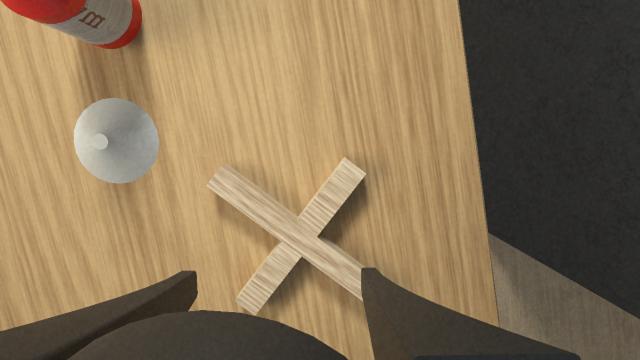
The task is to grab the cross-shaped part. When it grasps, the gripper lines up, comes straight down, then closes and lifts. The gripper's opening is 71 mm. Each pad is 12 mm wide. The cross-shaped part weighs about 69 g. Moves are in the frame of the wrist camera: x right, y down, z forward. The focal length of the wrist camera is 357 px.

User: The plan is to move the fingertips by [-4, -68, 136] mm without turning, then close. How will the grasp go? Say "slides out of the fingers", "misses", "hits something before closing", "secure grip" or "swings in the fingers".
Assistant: hits something before closing

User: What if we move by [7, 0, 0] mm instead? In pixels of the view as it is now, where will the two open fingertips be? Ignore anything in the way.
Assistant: [213, 282] and [377, 280]

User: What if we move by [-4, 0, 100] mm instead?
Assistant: [239, 242] and [339, 240]
